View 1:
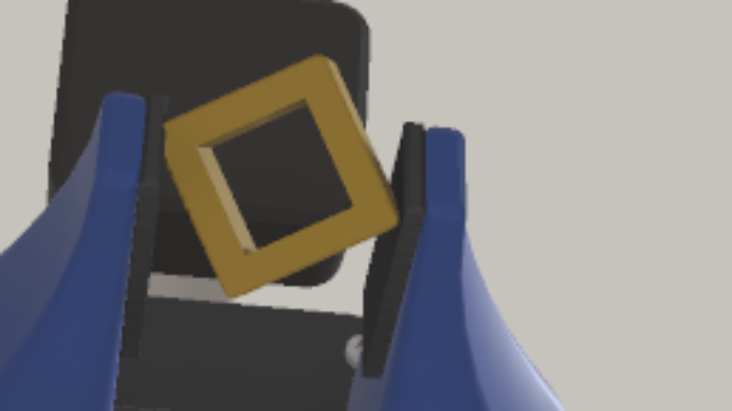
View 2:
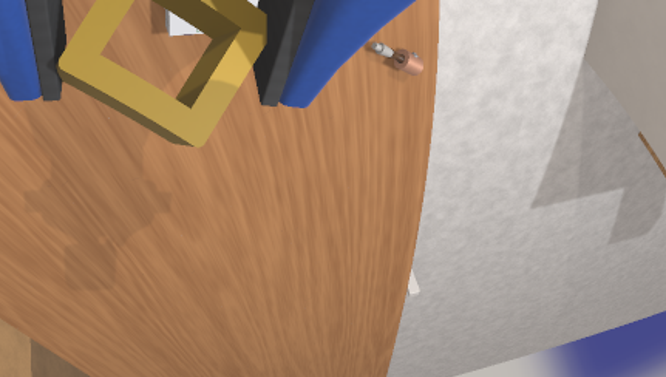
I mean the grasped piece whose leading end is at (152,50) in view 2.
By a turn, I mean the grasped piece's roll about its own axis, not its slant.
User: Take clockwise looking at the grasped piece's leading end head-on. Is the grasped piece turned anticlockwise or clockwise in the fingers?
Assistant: anticlockwise
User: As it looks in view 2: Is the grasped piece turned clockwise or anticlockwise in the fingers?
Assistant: clockwise
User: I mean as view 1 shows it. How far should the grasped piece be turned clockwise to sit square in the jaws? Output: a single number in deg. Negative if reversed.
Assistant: 30
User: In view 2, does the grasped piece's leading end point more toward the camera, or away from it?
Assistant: away
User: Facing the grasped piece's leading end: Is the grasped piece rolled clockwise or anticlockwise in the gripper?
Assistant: anticlockwise
